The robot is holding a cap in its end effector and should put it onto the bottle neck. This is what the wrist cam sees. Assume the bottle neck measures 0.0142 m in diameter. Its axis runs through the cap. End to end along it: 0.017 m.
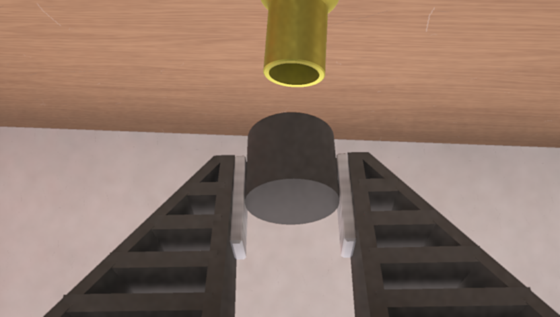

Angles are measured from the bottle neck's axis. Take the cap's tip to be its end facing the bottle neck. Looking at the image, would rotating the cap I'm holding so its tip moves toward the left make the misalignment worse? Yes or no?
Yes
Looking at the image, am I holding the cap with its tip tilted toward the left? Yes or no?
Yes
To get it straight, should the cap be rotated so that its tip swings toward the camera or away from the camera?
Toward the camera
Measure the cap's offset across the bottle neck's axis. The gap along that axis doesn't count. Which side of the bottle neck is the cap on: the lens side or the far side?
the far side
